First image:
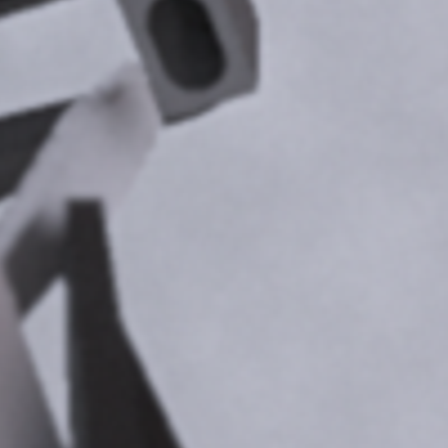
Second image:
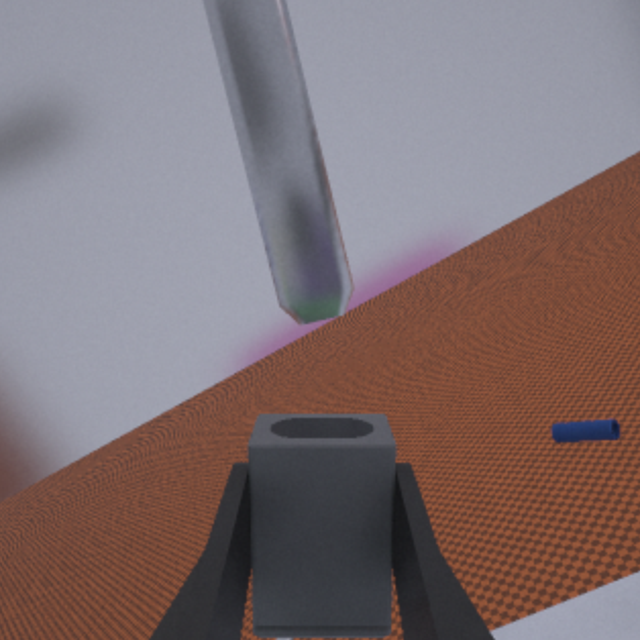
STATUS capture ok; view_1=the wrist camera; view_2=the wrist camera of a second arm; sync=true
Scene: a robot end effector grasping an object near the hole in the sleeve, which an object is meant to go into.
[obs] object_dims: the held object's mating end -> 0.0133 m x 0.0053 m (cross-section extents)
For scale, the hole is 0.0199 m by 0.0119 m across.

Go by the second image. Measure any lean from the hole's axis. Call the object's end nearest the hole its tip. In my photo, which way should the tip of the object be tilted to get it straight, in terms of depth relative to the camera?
Away from the camera

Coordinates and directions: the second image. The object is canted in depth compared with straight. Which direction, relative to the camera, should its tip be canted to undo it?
Away from the camera

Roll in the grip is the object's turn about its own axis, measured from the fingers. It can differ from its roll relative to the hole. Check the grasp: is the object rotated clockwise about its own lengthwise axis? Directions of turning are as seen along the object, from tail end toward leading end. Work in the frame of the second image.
No

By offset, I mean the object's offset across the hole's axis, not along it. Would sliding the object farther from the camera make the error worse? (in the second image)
No

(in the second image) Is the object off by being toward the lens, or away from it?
Toward the lens, 6.8 mm.

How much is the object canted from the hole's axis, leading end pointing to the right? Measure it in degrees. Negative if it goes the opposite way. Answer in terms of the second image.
14

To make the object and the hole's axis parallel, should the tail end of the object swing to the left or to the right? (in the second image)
Right
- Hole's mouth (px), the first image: (186, 41)
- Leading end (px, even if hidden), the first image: (139, 97)
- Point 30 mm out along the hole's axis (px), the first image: (174, 103)
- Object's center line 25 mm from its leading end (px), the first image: (124, 117)
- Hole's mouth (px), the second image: (322, 427)
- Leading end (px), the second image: (322, 319)
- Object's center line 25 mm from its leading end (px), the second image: (287, 175)
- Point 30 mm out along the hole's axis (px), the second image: (322, 269)
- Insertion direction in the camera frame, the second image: [0.00, 0.98, 0.20]
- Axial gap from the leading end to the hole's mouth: 21.9 mm
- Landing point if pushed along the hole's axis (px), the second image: (322, 440)
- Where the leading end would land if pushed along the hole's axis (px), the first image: (151, 53)

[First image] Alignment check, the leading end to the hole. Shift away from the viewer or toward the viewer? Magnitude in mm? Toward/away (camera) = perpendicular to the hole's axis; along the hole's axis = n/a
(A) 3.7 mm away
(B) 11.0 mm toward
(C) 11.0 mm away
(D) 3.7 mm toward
D

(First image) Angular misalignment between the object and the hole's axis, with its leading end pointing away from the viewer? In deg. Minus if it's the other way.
15

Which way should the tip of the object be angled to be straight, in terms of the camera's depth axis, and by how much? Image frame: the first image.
Toward the camera, 15°
